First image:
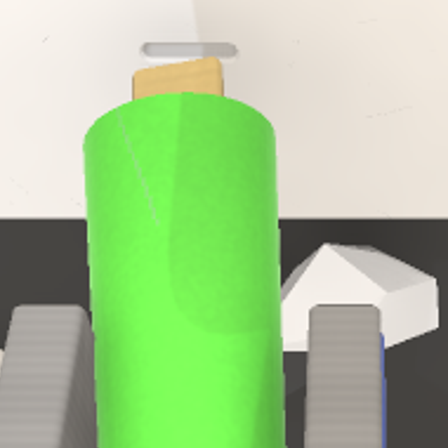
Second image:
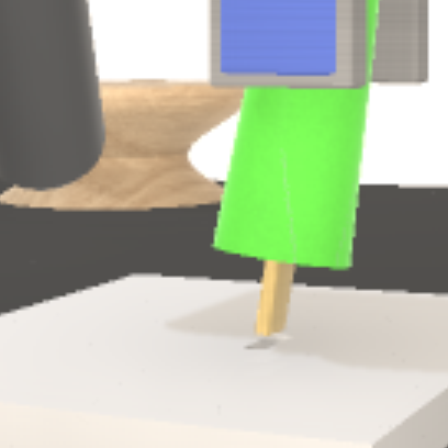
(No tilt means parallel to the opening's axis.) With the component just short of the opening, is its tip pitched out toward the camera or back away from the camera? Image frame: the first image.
Out toward the camera
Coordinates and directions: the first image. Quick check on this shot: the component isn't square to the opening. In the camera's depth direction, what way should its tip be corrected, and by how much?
Away from the camera, 5°
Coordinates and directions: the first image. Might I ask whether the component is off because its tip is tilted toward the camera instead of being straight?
Yes
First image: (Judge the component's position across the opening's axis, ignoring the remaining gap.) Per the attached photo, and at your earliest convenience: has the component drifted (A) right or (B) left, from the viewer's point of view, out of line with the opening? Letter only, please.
B
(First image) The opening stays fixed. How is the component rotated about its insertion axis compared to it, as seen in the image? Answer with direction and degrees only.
counterclockwise 8 degrees
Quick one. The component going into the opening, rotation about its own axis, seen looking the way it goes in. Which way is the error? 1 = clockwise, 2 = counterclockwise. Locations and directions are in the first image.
2
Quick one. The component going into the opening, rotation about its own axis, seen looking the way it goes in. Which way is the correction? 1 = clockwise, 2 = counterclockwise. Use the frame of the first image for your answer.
1
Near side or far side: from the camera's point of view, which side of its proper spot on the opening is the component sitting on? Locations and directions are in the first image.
Far side
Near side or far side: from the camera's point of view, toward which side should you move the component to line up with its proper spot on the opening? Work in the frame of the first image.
Near side
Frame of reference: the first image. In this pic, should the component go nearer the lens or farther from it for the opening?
Nearer
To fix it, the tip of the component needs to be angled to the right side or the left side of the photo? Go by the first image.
It needs to be angled to the right side.
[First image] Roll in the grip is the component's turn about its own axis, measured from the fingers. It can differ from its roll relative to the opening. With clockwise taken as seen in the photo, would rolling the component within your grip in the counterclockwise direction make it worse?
Yes
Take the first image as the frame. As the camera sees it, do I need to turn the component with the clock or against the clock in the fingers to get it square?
with
